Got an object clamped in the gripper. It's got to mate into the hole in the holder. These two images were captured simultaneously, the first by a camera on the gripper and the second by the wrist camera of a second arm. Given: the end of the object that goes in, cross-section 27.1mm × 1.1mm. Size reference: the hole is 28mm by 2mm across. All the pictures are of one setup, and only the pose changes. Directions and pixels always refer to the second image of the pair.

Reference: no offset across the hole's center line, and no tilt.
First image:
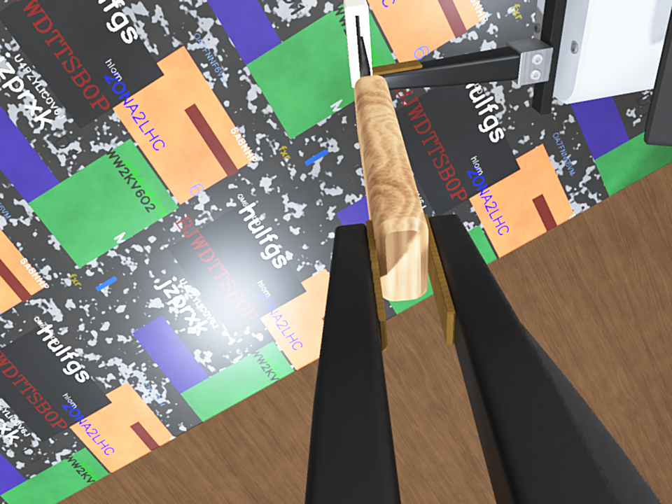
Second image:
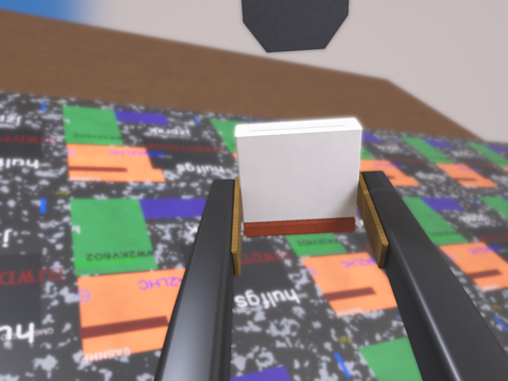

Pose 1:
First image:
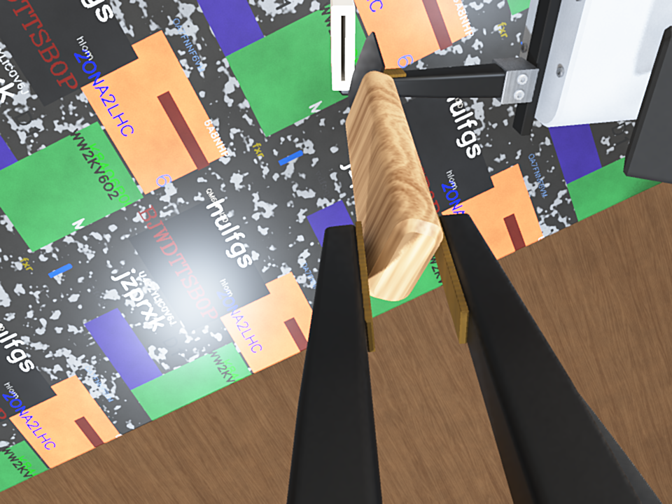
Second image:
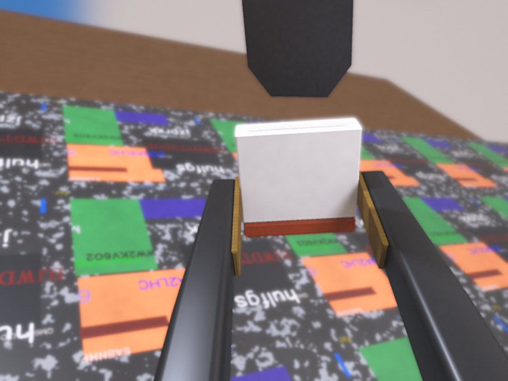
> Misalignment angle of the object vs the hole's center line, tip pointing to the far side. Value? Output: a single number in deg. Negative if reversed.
1
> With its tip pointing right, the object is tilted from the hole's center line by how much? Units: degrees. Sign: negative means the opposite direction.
1
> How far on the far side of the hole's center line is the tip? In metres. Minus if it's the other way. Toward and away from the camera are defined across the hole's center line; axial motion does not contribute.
-0.006
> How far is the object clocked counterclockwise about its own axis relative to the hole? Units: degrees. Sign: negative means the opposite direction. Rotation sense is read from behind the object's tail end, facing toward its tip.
-20
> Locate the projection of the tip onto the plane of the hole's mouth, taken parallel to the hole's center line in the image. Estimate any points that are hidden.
(299, 134)
